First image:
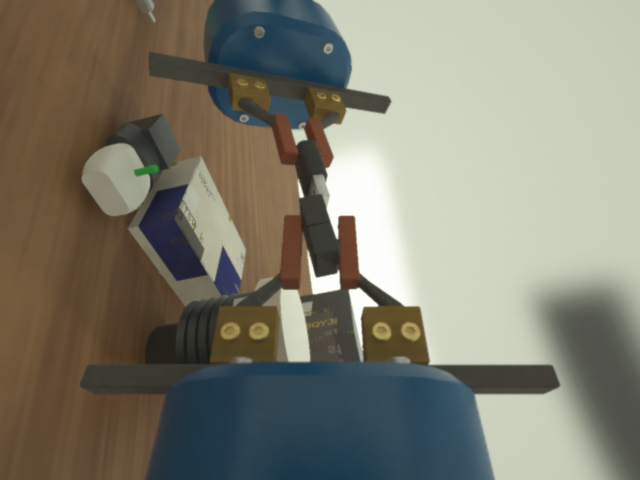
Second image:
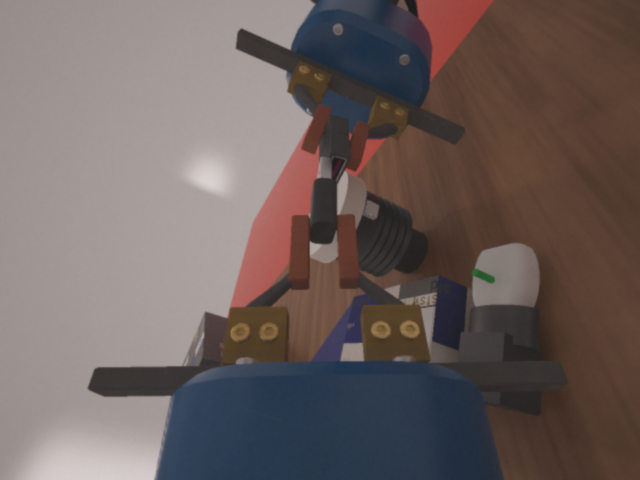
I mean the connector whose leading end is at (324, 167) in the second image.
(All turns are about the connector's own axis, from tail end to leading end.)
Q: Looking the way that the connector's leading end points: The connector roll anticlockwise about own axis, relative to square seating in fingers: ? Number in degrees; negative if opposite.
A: -8.5
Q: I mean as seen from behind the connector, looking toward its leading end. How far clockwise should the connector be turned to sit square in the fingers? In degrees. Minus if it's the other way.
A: -8.5
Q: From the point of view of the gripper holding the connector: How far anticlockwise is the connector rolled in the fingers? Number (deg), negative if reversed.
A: -8.5
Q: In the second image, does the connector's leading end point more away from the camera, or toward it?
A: Away
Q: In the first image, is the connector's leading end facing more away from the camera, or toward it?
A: Toward
